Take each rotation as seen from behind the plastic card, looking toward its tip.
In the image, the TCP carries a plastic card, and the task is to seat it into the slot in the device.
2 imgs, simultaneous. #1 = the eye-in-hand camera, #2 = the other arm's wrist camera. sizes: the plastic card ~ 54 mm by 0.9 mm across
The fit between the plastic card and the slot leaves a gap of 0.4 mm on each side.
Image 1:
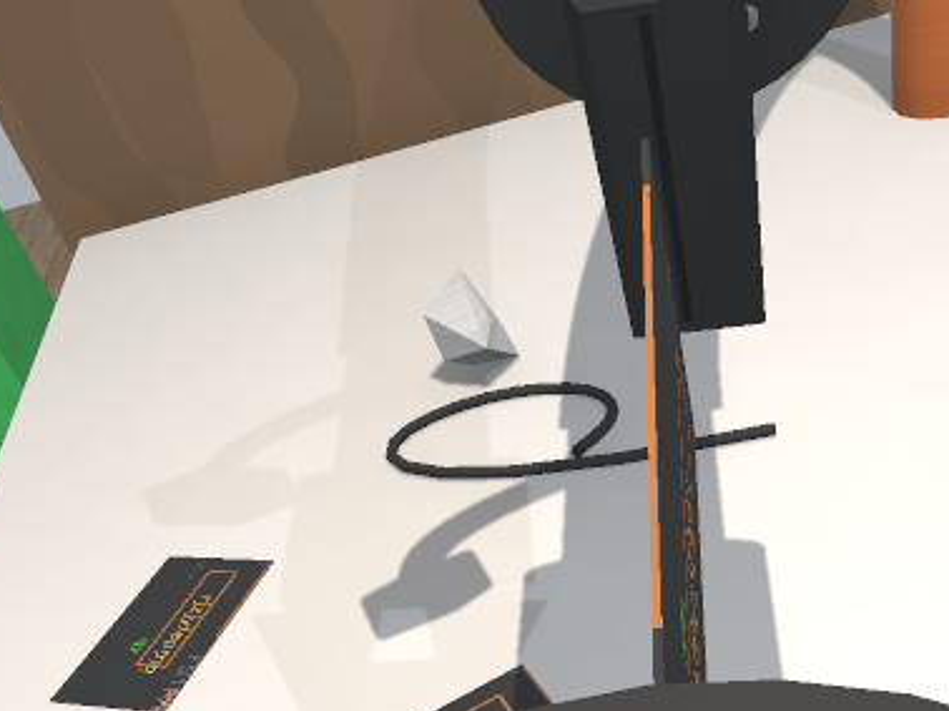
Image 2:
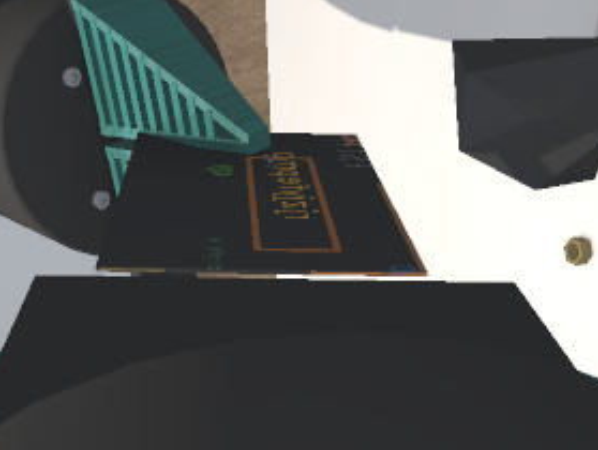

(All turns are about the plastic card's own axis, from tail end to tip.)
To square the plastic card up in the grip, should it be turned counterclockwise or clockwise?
Clockwise
